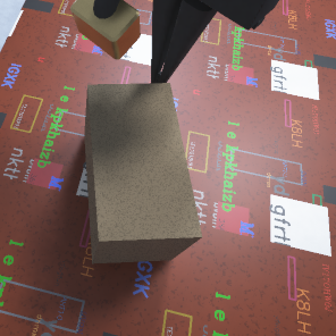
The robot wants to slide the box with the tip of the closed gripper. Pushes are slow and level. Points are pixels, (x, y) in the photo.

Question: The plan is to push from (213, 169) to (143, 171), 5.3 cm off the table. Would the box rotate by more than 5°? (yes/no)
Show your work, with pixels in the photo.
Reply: In the photo, it goes mostly left.
The center of mass is at (130, 174). Projected to the push's height, it's at (132, 170).
The push's line passes through the center of mass.
Pushing left, through the center of mass, slides it with almost no turn.
Answer: no
